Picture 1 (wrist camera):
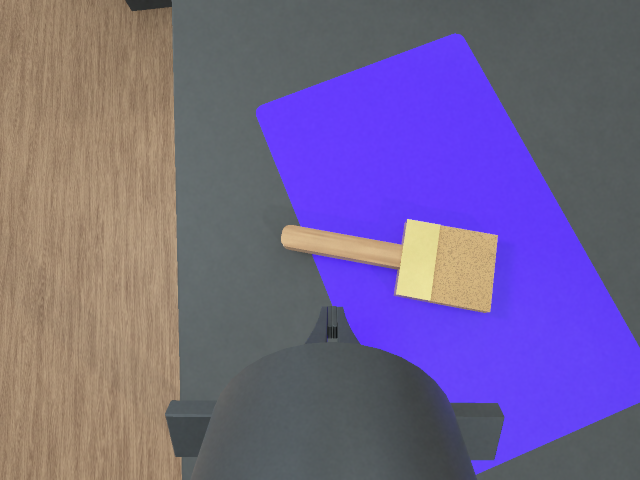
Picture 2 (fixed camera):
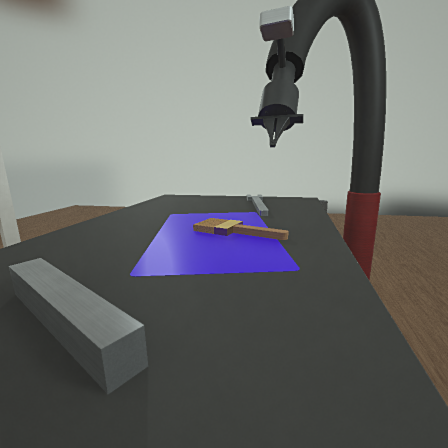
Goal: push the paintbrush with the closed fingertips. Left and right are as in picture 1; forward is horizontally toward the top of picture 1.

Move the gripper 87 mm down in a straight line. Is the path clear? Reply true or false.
true
